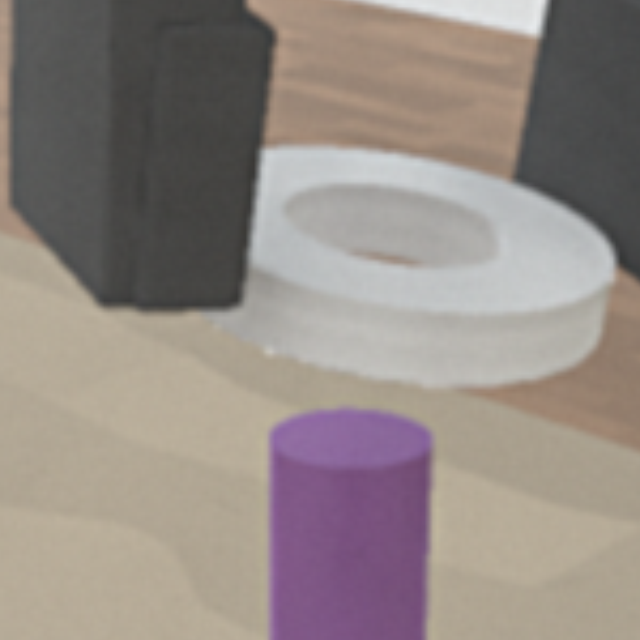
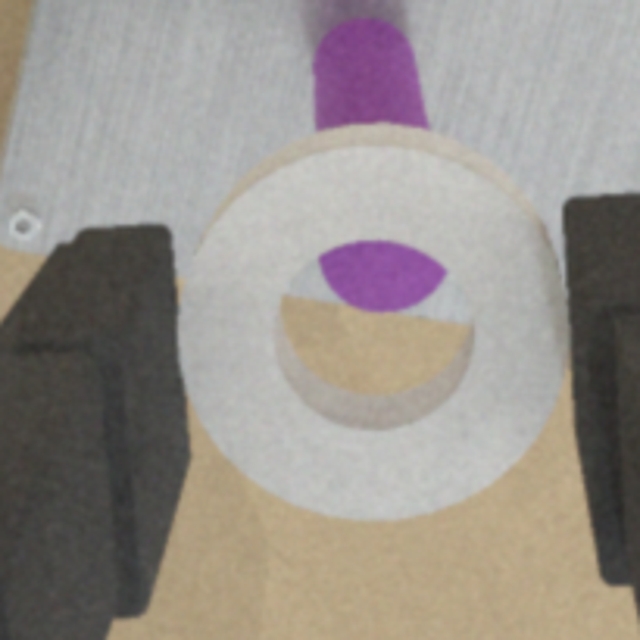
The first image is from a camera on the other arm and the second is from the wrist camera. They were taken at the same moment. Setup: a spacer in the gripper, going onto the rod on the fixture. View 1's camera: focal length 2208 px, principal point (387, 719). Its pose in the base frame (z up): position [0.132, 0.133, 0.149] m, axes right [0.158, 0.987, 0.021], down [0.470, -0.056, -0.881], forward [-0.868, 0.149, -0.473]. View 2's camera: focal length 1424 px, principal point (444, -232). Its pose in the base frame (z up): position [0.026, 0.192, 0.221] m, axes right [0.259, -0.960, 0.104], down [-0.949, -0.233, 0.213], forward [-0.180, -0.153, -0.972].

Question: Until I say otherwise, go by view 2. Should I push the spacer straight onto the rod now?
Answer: No. Tilt the spacer's back end 4.8° right and 7.0° away from the camera, pivoting on its leading end. Move the spacer 1.6 mm right and 2.8 mm away from the camera. Then slide it straight on.
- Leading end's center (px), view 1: (384, 294)
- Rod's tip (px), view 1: (350, 437)
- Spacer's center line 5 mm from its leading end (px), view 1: (393, 240)
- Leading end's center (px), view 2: (376, 304)
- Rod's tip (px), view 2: (386, 252)
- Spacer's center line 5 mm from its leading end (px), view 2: (374, 328)
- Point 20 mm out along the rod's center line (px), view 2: (399, 362)
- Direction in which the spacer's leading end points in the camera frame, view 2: [-0.01, -0.10, 0.99]
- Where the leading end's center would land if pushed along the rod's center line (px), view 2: (369, 232)
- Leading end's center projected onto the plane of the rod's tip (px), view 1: (381, 444)
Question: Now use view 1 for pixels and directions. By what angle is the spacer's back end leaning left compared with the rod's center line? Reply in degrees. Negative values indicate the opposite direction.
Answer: -7.6
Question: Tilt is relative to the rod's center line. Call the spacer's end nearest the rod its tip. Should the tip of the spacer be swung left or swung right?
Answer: It should be swung right.
